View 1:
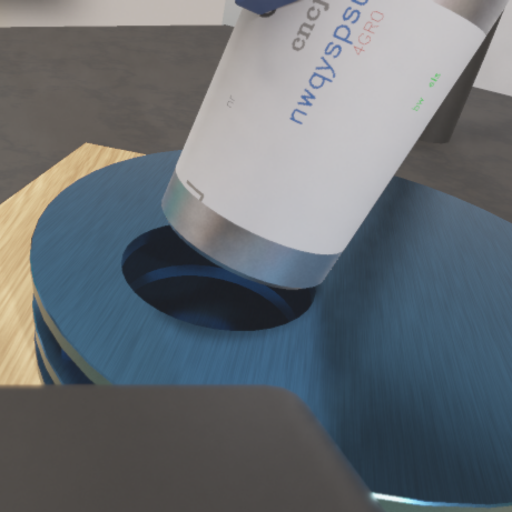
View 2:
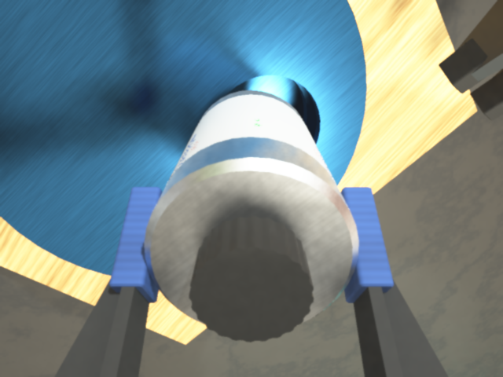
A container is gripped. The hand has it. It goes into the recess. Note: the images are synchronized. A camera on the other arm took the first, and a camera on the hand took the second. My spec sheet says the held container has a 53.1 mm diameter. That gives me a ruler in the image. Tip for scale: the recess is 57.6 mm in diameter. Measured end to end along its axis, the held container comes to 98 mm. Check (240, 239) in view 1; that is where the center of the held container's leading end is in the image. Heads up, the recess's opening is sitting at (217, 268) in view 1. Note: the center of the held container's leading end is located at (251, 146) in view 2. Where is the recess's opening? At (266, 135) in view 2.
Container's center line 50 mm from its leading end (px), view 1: (329, 73)
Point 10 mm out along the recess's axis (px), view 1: (223, 239)
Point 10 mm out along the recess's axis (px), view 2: (272, 143)
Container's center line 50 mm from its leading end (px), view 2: (251, 195)
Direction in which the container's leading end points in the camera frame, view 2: [0.00, -0.44, 0.90]
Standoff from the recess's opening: 7 mm
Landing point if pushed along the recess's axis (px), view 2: (247, 141)
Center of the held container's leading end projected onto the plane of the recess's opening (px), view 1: (236, 258)
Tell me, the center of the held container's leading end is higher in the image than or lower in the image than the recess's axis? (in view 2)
Lower
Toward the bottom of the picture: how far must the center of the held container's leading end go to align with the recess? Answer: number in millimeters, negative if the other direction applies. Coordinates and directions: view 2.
-2
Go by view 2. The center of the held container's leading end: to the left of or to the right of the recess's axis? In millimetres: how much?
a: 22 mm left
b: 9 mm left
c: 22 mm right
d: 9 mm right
b
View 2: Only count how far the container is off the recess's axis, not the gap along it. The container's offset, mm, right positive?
-9 mm
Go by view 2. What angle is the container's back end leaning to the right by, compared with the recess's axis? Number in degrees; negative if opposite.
-15
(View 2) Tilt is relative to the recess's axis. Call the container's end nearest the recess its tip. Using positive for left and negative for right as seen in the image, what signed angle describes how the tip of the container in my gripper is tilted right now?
-15°
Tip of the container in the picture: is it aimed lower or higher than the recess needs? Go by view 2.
lower
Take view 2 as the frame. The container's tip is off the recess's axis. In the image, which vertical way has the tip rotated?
Down
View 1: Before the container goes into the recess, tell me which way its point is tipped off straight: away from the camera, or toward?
Toward
